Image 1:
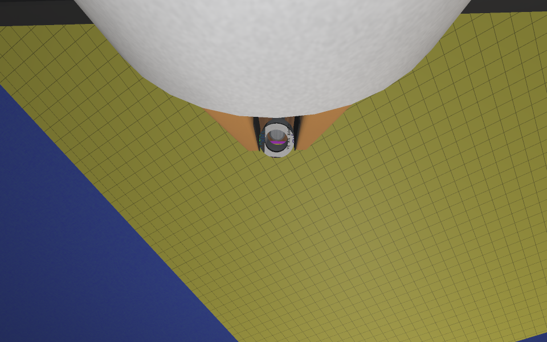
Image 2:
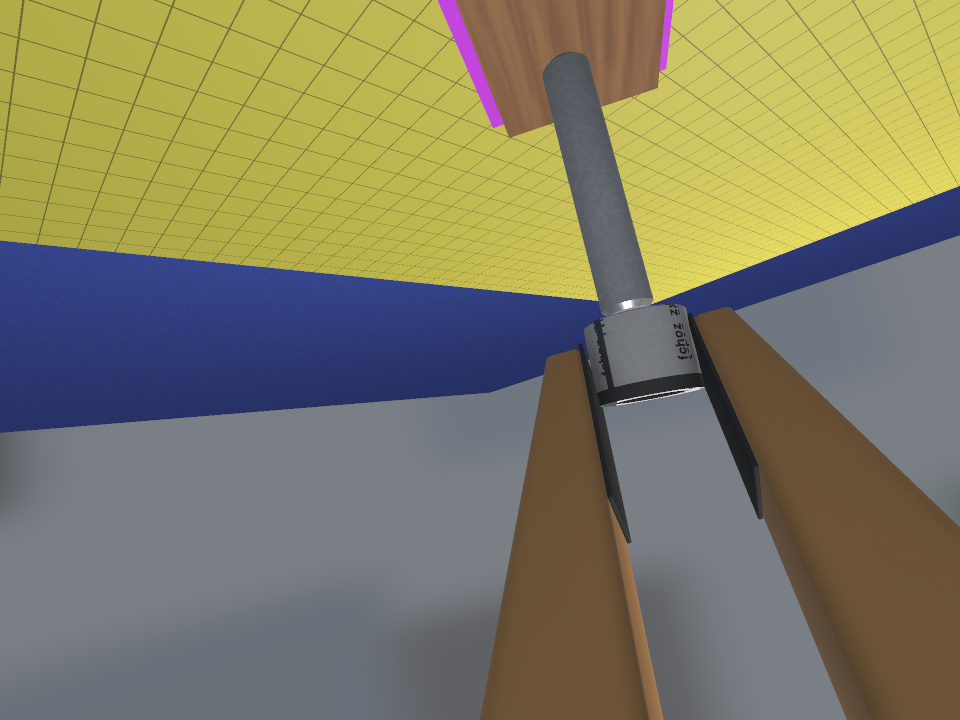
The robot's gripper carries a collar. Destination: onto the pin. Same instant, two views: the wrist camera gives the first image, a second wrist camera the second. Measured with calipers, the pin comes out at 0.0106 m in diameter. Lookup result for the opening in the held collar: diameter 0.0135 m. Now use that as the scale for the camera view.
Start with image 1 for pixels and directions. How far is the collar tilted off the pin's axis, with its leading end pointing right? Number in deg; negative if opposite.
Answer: 2
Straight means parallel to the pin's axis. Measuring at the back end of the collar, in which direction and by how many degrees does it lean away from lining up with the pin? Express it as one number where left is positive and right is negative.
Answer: +2°
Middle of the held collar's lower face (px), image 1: [277, 134]
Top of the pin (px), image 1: [277, 133]
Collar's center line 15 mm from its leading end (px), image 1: [276, 140]
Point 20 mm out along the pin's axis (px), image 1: [276, 141]
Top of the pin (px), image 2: [628, 312]
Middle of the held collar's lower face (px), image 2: [633, 319]
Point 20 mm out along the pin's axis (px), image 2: [654, 408]
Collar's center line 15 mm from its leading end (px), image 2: [649, 391]
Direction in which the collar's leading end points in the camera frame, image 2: [-0.17, -0.97, 0.17]
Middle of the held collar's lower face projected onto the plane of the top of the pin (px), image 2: [631, 312]
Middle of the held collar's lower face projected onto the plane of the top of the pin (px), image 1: [277, 134]
